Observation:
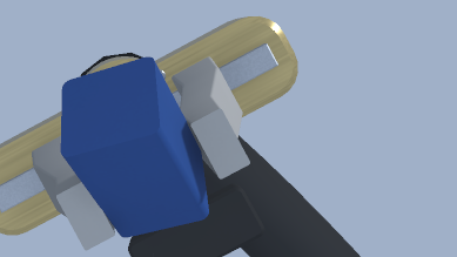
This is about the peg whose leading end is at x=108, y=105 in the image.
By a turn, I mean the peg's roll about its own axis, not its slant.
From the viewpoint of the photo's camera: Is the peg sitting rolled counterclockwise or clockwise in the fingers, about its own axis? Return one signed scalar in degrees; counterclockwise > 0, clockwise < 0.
-18.5
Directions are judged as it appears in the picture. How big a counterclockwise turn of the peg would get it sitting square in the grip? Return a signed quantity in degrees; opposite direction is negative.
18.5
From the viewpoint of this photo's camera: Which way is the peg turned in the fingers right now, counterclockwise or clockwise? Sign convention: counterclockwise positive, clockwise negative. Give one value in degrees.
-18.5
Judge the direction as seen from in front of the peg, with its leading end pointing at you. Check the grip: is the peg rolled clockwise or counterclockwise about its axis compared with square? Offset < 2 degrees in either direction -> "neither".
Clockwise
